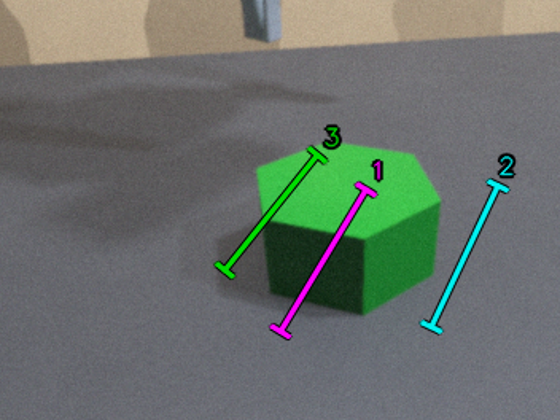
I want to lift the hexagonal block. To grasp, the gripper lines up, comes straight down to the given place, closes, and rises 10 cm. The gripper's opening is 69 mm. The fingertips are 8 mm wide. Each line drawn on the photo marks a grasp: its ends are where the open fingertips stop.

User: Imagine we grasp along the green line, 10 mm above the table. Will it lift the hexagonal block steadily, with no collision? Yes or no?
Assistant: No
